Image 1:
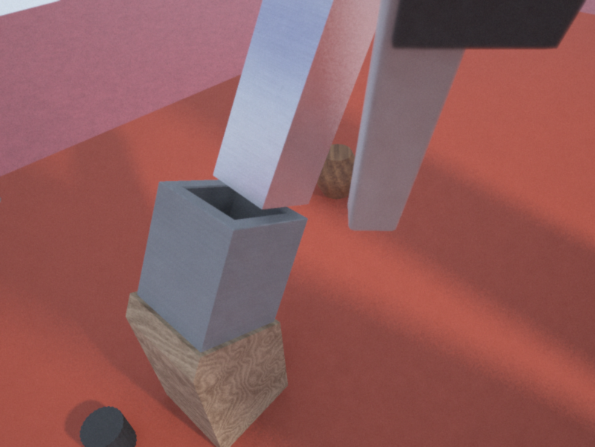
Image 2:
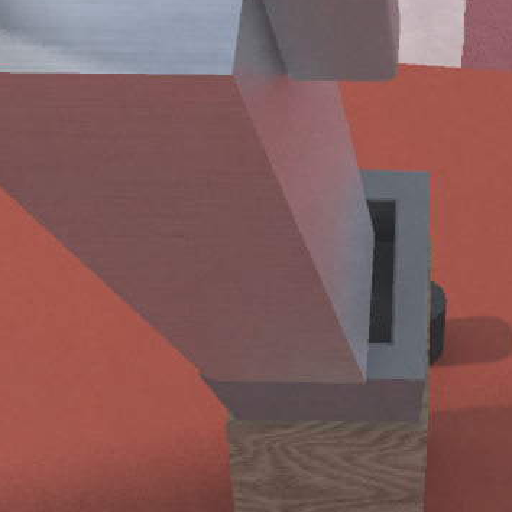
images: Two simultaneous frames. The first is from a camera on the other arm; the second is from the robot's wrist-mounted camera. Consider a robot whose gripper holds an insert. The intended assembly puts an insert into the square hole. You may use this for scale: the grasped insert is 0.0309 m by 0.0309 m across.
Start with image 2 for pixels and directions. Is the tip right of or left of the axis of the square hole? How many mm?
Left, 7.0 mm

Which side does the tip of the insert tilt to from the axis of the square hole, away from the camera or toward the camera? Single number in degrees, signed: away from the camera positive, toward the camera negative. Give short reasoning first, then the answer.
If it were straight, the insert would be seen about 16° from end-on
It's seen about 18° from end-on
Its tail end leans 18 - 16 = 2° away from the camera, so its tip points toward the camera
=> -2

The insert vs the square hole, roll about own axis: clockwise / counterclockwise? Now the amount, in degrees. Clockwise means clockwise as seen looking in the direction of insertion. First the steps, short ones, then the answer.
Across its tip, its midline runs from (219, 303) to (370, 306)
Matched to the square hole, that would run from (219, 304) to (370, 305)
So it's rolled about 1° clockwise
=> Clockwise, 1°

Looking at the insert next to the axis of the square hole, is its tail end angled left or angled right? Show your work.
Tip at (294, 305)
50 mm back along its center line: (249, 222)
If it were straight, that would be at (269, 225)
The difference has a component of 18.6 px left
At about 6.32 px/mm, that's 18.6 / 6.32 = 2.9 mm
Its tail end leans asin(2.9 / 50) = 3° that way, so its tip points right
=> Left

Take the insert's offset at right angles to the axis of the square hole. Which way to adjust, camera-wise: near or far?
Far.

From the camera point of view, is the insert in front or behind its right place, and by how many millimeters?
In front, 8.0 mm
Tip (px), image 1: (261, 189)
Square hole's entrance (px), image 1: (236, 200)
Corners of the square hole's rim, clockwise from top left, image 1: (184, 187), (237, 184), (285, 212), (234, 219)
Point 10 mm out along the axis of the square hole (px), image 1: (241, 178)
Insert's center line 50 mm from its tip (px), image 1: (299, 76)
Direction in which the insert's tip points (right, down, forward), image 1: [-0.33, 0.86, 0.38]
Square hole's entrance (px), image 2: (320, 267)
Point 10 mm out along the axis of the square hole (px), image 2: (317, 253)
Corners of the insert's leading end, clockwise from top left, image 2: (228, 232), (374, 234), (365, 383), (210, 380)
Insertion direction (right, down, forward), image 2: [-0.05, 0.45, 0.89]
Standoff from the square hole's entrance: 6.1 mm
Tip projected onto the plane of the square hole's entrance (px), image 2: (297, 312)
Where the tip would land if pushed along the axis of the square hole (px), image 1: (258, 202)
